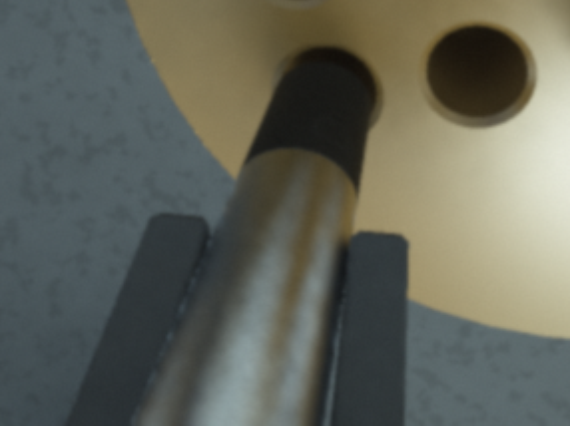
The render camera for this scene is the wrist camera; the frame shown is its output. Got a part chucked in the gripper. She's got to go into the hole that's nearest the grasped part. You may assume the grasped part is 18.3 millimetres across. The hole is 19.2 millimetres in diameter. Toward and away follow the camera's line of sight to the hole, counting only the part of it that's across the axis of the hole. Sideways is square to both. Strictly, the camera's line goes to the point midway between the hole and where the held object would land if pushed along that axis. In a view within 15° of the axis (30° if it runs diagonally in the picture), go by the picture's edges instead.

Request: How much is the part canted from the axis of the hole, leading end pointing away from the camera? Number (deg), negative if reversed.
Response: -4
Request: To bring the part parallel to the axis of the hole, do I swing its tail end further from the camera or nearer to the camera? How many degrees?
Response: nearer, 4 degrees
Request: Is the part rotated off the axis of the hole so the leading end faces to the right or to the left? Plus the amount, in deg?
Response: left, 4 degrees
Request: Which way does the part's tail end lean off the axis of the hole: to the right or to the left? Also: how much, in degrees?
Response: right, 4 degrees
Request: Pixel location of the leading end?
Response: (322, 103)
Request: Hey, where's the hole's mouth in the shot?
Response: (326, 95)
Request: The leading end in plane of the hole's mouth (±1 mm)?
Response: no
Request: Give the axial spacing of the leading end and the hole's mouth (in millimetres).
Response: 4.7 mm
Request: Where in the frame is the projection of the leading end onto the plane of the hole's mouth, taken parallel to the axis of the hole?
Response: (327, 91)
